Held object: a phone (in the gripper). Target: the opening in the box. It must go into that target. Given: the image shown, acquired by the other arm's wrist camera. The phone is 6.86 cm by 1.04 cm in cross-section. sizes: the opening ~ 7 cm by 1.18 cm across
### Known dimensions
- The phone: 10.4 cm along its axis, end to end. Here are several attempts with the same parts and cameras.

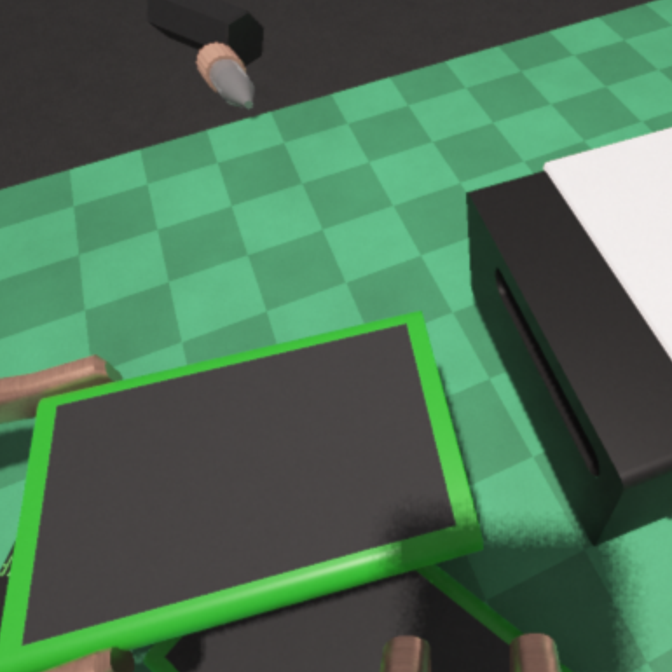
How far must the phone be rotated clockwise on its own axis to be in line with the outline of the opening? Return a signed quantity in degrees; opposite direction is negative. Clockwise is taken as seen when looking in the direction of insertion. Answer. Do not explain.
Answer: -1
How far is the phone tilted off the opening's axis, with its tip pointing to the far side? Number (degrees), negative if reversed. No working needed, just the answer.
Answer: -3
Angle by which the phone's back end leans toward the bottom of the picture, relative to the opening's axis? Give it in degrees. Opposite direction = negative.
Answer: -5
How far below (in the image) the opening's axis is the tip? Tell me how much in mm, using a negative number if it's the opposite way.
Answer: 5.9
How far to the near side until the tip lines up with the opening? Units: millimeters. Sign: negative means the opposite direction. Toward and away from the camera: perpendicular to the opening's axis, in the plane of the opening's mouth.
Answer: -6.2
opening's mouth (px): x=541, y=362
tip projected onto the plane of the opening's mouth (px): x=553, y=381
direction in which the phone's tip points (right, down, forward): [0.97, -0.23, 0.12]
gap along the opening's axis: 30.1 mm

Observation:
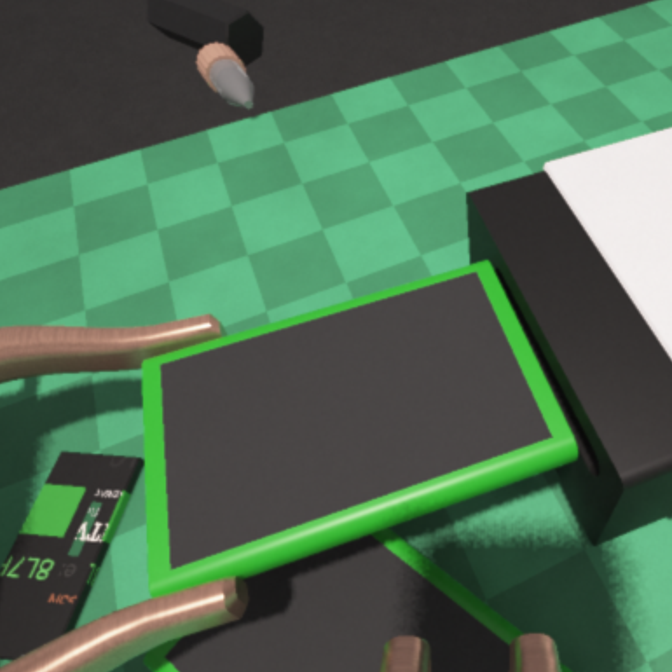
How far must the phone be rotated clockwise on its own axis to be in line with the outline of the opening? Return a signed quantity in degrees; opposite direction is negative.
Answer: 0
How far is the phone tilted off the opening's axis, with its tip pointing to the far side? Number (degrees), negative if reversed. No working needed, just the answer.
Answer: -1
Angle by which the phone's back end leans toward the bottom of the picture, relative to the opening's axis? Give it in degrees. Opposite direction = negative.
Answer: -1
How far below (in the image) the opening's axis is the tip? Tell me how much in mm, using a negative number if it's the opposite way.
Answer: -4.5
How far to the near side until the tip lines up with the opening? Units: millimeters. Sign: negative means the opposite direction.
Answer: 2.2
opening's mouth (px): x=541, y=362
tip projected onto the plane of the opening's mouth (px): x=534, y=348
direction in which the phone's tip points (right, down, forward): [0.94, -0.29, 0.15]
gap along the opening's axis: 2.1 mm

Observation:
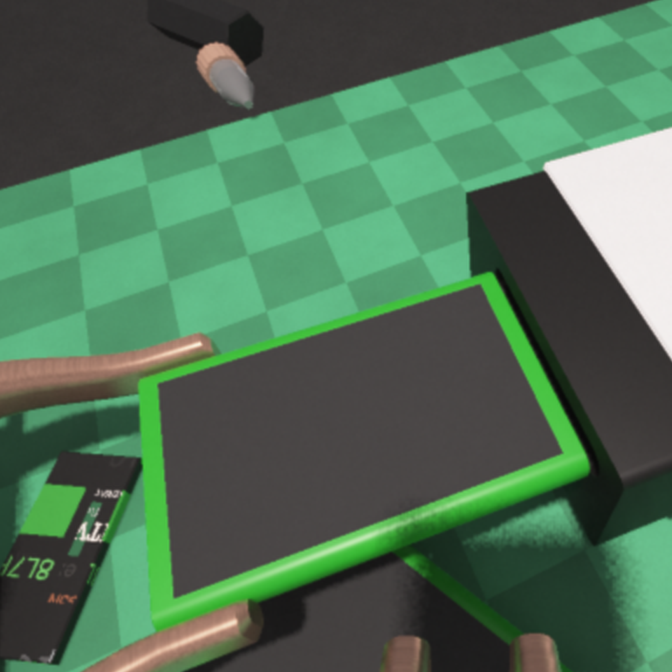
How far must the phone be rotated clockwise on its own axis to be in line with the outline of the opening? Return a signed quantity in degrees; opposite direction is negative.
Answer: 0
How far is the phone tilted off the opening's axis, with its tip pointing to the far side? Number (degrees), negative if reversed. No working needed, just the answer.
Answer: 0
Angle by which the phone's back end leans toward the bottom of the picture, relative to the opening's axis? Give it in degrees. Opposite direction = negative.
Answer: 0
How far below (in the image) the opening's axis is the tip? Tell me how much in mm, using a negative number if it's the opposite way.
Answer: -0.3
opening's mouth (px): x=541, y=362
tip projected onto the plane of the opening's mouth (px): x=540, y=361
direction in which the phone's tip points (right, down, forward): [0.94, -0.30, 0.18]
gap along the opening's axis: 2.1 mm

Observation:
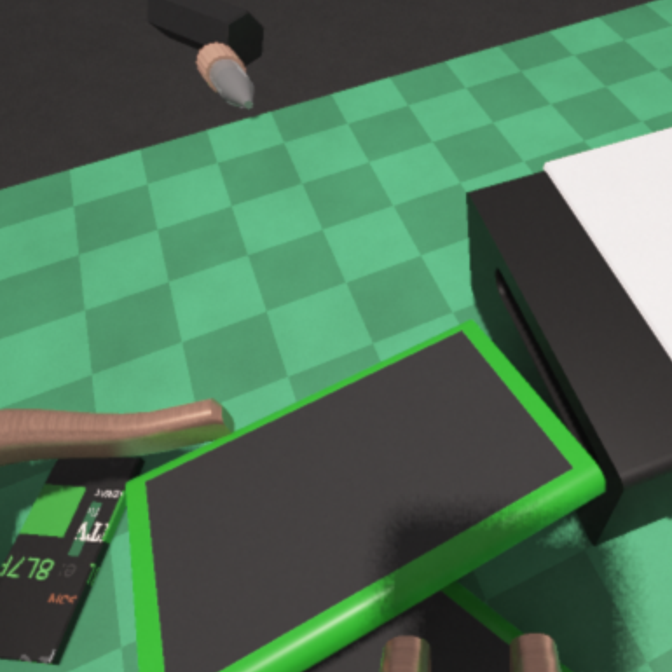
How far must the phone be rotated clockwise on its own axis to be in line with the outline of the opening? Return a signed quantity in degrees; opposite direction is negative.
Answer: 14
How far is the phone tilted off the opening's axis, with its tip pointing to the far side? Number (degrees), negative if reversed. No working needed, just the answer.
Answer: 3
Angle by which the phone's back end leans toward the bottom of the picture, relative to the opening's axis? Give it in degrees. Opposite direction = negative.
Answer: 8
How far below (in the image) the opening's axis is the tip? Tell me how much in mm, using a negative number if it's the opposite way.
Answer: 7.1
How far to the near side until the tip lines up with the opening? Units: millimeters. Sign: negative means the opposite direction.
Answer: -3.4
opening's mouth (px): x=541, y=362
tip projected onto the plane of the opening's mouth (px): x=552, y=385
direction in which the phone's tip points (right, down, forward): [0.87, -0.42, 0.25]
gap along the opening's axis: 7.2 mm

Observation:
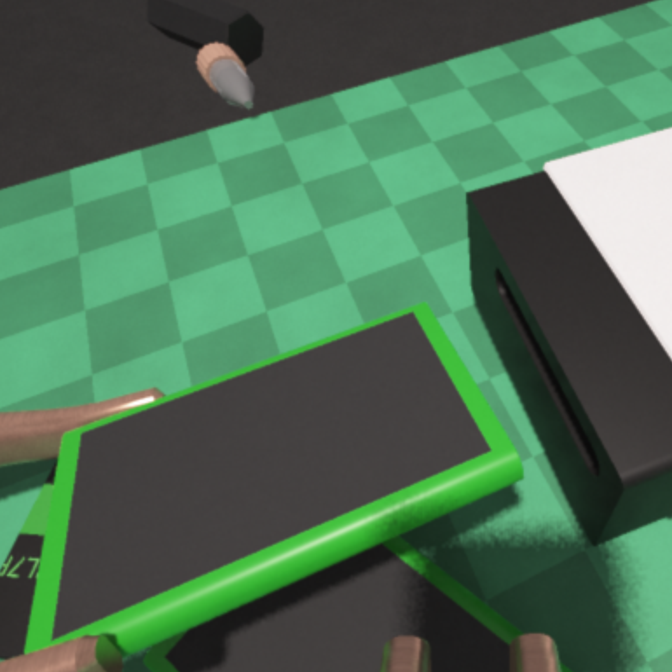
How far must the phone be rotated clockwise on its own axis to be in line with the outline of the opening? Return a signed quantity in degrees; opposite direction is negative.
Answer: 16
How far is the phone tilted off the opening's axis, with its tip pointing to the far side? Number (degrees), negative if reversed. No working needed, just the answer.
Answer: 2
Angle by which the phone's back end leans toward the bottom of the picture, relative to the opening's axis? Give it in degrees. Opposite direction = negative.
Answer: 3
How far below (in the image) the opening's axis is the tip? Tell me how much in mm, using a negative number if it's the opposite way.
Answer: -2.5
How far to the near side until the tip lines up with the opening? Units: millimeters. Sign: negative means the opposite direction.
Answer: -4.3
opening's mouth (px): x=541, y=362
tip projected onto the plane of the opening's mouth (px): x=542, y=353
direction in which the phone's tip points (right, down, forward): [0.91, -0.35, 0.21]
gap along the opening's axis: 21.9 mm

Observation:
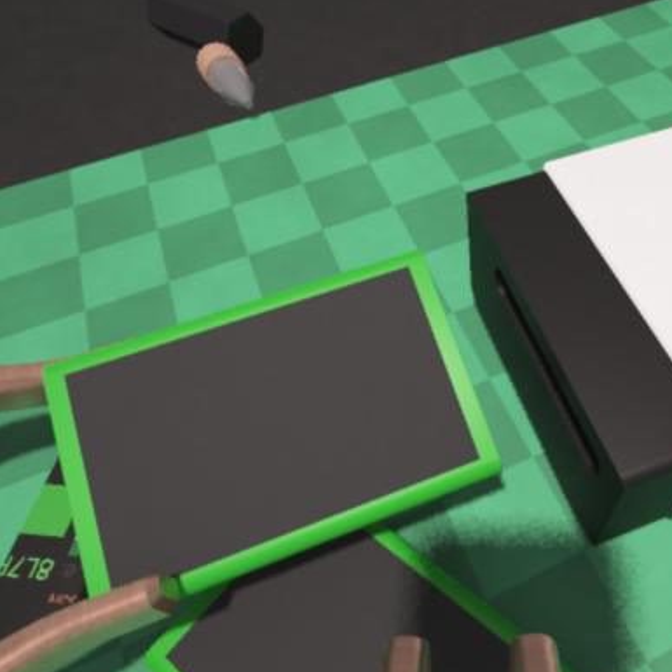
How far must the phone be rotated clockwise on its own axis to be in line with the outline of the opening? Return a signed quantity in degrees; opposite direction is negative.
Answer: -20
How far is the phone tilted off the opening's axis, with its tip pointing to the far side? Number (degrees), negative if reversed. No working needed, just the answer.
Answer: 0
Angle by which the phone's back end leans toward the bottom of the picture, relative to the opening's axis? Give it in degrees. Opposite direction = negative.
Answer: 1
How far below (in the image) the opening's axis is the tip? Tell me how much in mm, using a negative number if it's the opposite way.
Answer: -9.1
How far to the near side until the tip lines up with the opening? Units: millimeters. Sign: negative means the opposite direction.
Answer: 5.3
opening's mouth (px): x=541, y=362
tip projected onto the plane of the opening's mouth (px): x=526, y=334
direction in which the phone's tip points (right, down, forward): [0.93, -0.32, 0.18]
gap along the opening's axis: 21.0 mm

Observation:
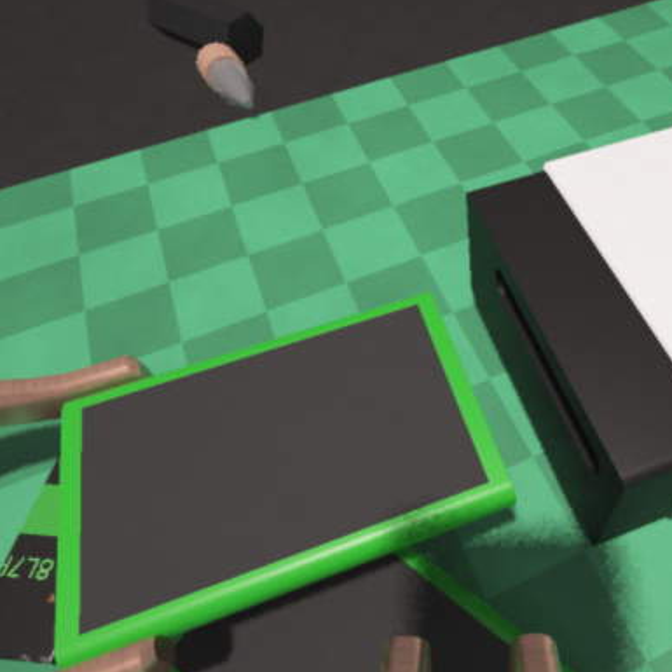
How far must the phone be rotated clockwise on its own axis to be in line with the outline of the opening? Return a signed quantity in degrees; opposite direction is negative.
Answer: 0
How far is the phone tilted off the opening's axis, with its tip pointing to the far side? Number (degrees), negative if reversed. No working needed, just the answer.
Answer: 0
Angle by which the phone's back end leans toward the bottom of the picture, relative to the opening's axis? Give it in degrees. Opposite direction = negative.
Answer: 0
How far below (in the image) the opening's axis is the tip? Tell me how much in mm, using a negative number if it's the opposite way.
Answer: 0.0
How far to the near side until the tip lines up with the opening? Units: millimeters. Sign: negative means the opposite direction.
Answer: 0.0
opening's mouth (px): x=541, y=362
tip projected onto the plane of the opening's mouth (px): x=541, y=362
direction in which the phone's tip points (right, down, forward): [0.94, -0.30, 0.18]
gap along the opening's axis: 21.9 mm
